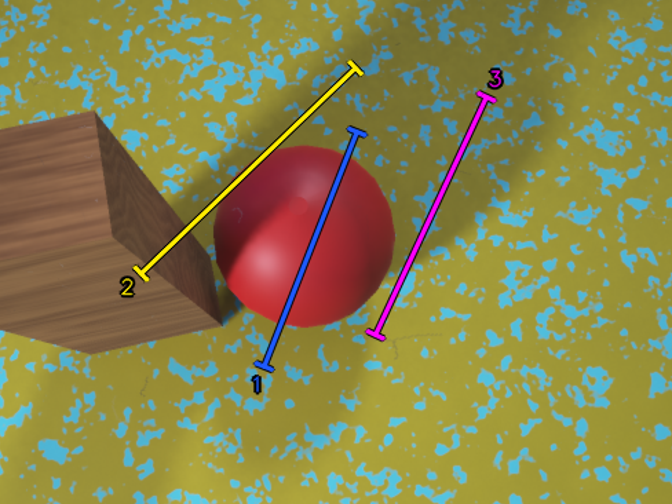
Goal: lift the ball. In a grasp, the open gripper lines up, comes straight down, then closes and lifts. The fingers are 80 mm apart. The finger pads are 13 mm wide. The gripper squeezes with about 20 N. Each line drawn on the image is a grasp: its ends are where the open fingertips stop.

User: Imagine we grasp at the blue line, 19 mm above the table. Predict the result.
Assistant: It's held firmly, and lifts cleanly.
